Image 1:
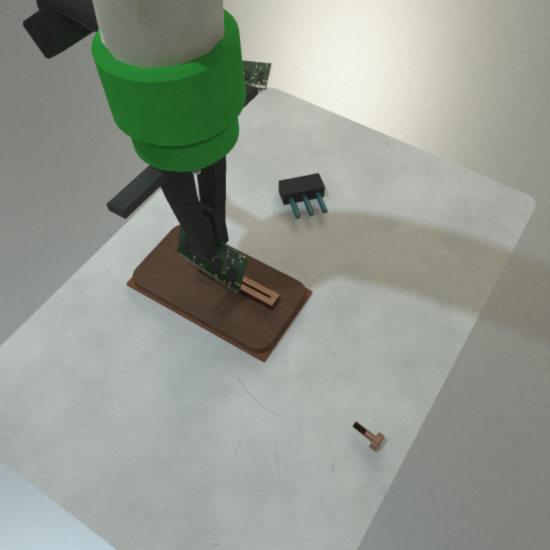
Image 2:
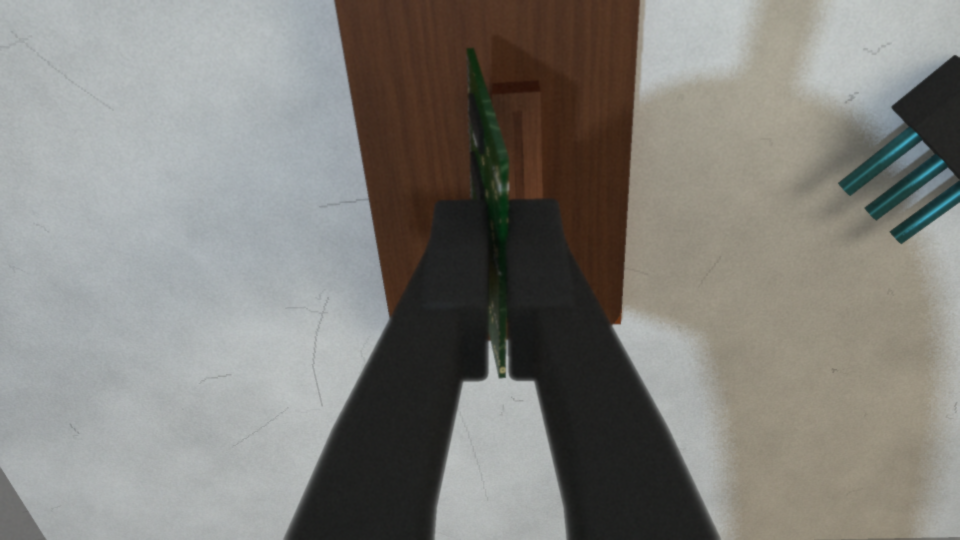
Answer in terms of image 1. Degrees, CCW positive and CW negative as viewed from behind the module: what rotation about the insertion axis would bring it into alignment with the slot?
2°

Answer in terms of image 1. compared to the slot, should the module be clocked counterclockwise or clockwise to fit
counterclockwise

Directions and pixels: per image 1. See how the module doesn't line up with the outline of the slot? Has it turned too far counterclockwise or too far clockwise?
clockwise

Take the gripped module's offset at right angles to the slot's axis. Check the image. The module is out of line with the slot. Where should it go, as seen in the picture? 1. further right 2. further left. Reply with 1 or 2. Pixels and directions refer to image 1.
1

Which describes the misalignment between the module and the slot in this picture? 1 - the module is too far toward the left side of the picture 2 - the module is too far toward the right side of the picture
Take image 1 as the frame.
1

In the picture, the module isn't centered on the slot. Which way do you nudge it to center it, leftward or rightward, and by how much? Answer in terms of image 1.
Rightward, 22 mm

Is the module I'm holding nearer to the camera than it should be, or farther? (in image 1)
It's farther than it should be.

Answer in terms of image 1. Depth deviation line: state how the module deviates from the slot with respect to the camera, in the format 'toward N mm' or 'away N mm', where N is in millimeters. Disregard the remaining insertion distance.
away 4 mm

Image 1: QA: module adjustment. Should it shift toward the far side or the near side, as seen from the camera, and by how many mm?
Near side, 4 mm

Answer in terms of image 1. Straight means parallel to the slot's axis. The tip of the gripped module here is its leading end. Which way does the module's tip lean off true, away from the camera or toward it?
Toward

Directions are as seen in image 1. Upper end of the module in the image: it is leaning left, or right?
right

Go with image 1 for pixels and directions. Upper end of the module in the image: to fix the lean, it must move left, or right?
left

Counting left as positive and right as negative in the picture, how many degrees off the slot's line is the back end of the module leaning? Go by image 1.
-11°
